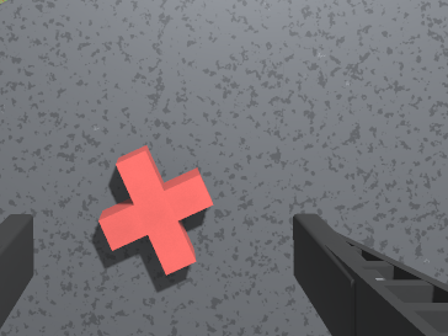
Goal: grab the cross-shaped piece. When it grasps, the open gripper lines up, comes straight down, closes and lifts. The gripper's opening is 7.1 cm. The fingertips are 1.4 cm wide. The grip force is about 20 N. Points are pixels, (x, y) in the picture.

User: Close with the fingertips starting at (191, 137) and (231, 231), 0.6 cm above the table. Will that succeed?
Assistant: Yes
